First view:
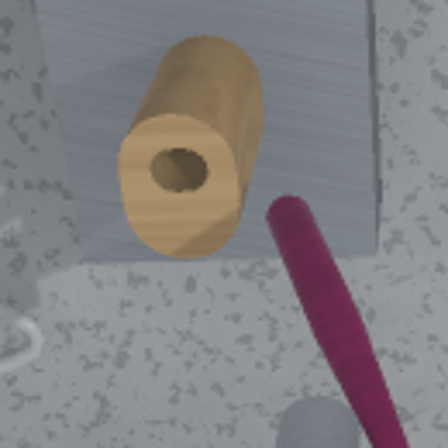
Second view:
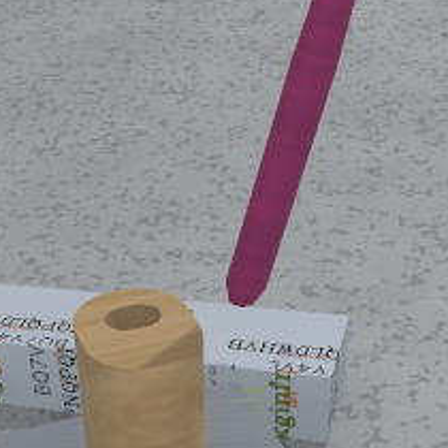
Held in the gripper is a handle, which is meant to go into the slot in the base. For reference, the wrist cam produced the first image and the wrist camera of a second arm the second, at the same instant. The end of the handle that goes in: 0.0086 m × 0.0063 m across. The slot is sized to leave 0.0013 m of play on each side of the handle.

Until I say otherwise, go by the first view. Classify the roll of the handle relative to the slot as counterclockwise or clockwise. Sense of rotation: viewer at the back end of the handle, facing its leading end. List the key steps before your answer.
Across its leading end, its midline runs from (271, 210) to (295, 199)
Matched to the slot, that would run from (270, 207) to (296, 203)
So it's rolled about 15° counterclockwise
Final answer: counterclockwise

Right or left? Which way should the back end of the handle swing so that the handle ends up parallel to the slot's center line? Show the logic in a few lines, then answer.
Leading end at (283, 205)
50 mm back along its center line: (342, 337)
If it were straight, that would be at (255, 335)
The difference has a component of 83.7 px right
At about 6.07 px/mm, that's 83.7 / 6.07 = 13.8 mm
Its back end leans asin(13.8 / 50) = 16° that way, so its leading end points left
Final answer: left

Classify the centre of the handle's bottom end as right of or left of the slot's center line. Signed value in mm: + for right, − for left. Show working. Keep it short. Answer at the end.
Leading end at (283, 205), slot at (179, 170)
Gap along the axis ≈ 2.4 mm
Pushed straight in, it lands at (284, 199)
Its miss has a component of 109.5 px right
Scale that way ≈ 5.18 px/mm
Offset = 109.5 / 5.18 = 21.1 mm
Final answer: 21.1
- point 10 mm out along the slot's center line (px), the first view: (171, 192)
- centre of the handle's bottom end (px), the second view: (240, 301)
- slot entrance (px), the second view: (132, 317)
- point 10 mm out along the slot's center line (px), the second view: (129, 271)
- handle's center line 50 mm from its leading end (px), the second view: (320, 41)
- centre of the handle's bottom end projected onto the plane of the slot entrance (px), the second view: (240, 312)
